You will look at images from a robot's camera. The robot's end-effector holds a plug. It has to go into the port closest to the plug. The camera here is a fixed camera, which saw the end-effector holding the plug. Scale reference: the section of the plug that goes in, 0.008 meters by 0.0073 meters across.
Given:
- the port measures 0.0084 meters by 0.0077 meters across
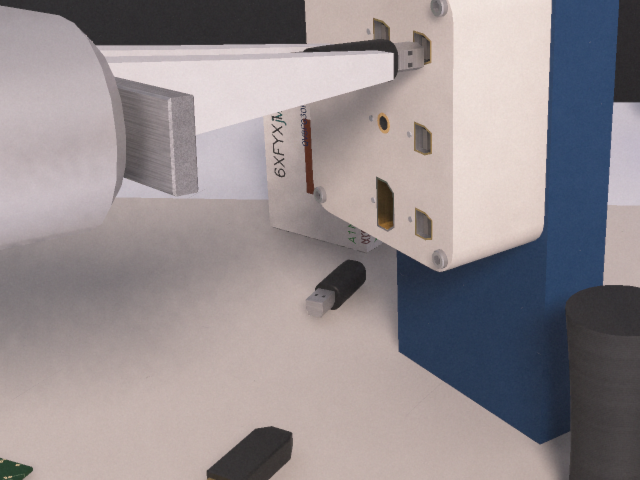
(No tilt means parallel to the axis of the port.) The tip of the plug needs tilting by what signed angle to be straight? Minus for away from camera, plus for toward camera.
+6°
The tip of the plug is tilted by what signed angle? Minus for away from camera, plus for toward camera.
-6°
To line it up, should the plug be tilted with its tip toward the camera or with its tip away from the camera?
Tilt it 6° with its tip toward the camera.
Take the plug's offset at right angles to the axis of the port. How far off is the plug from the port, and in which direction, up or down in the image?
2 mm down
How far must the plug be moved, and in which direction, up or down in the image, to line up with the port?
2 mm up
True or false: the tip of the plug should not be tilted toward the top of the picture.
False
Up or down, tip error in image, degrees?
Down 4°
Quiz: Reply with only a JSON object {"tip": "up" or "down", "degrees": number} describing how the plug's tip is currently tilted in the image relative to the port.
{"tip": "down", "degrees": 4}
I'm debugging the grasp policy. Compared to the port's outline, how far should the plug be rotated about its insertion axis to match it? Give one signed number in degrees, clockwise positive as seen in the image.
6°
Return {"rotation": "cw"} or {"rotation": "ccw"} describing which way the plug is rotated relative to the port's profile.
{"rotation": "ccw"}
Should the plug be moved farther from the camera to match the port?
No
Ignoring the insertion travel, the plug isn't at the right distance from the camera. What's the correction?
Bring it closer to the camera.
